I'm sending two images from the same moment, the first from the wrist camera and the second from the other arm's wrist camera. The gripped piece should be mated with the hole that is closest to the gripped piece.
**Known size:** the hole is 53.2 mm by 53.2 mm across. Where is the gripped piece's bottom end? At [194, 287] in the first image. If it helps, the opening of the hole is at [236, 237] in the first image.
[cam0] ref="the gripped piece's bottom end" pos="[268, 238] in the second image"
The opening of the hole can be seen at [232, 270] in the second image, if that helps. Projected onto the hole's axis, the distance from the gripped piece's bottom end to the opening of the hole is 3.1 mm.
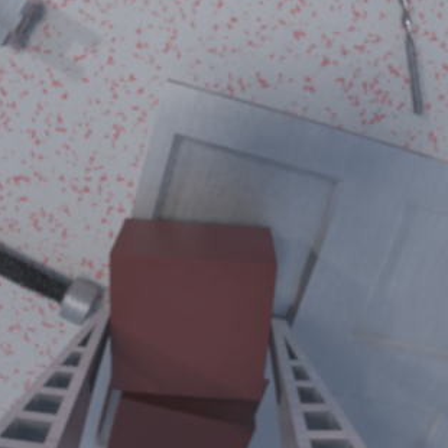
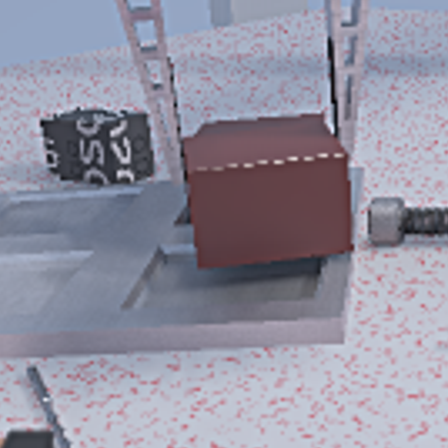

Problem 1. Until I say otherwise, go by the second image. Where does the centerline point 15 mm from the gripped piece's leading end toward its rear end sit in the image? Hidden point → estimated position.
[264, 192]
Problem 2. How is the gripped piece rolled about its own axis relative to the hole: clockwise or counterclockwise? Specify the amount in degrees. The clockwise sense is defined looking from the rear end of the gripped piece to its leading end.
counterclockwise, 12 degrees
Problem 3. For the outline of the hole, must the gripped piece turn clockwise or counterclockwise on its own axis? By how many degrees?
clockwise, 12 degrees
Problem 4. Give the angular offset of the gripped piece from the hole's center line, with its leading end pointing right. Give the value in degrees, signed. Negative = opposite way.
-1
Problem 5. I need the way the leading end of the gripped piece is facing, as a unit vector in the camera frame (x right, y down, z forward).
[0.09, 0.90, 0.42]
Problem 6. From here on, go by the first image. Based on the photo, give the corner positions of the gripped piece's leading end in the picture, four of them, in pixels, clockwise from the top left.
[125, 217], [270, 226], [257, 350], [125, 340]
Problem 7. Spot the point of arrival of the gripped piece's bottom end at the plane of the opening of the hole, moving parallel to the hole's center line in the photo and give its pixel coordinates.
[194, 283]
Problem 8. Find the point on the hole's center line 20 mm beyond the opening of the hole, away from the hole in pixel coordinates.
[238, 262]
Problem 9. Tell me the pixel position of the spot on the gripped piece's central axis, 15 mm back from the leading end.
[191, 308]
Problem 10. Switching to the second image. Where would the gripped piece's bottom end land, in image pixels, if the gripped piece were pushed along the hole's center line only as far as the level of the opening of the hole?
[269, 247]
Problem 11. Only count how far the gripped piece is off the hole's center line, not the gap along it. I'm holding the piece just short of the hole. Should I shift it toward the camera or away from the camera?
I should shift it toward the camera.
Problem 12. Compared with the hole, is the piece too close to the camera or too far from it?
Too far
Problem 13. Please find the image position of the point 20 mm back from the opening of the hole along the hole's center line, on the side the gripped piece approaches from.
[225, 205]
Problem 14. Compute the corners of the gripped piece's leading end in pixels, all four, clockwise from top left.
[191, 225], [329, 210], [354, 252], [198, 270]
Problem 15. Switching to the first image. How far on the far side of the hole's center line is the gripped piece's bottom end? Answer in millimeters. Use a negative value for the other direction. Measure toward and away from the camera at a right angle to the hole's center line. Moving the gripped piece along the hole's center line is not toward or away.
17
